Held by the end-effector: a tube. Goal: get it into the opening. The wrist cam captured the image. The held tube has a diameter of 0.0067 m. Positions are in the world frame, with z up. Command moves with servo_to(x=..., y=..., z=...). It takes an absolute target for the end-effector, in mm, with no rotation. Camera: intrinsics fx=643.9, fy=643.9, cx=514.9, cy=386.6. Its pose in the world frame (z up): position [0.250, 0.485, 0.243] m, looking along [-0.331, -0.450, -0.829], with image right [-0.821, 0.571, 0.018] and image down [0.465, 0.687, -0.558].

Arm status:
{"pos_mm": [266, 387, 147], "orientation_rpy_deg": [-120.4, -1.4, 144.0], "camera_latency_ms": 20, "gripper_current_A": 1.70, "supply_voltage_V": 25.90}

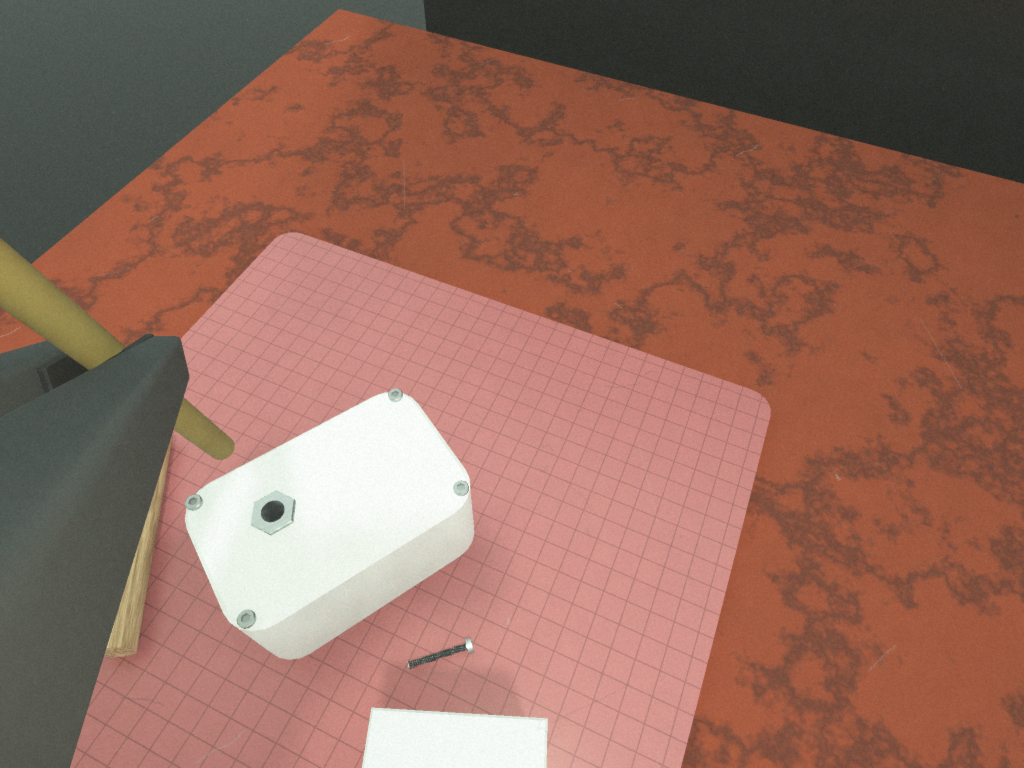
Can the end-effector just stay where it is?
servo_to(x=266, y=387, z=147)

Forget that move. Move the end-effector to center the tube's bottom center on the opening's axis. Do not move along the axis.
servo_to(x=265, y=386, z=147)
